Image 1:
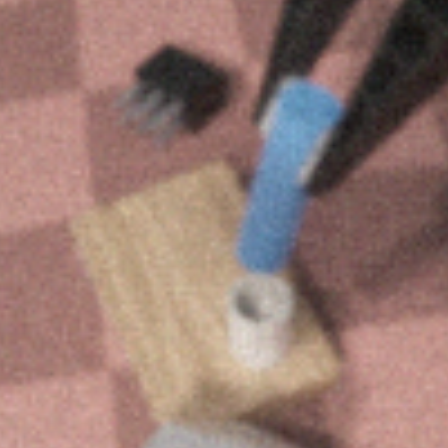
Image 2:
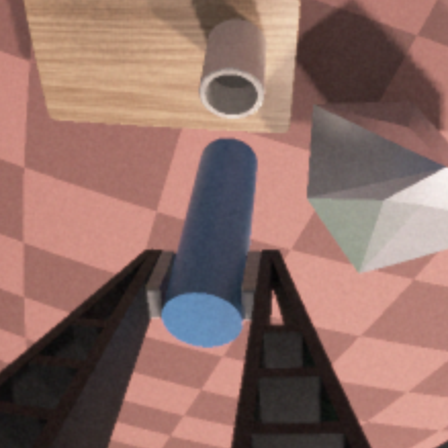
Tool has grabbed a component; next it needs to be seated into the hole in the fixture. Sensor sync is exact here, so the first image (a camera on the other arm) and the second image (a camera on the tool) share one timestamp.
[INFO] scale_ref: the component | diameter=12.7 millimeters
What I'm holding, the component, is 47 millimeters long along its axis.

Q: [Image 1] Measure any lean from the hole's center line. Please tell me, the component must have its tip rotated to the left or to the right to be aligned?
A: To the right.

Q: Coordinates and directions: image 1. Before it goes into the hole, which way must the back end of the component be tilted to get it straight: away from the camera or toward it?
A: The back end must be tilted 7° toward the camera.

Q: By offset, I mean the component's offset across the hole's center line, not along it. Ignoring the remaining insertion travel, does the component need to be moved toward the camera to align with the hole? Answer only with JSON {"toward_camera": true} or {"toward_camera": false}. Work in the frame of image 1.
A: {"toward_camera": false}

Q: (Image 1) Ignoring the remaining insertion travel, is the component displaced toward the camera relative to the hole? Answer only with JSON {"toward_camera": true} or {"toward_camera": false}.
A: {"toward_camera": true}

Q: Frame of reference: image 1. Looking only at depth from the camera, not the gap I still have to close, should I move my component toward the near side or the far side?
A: Toward the far side.
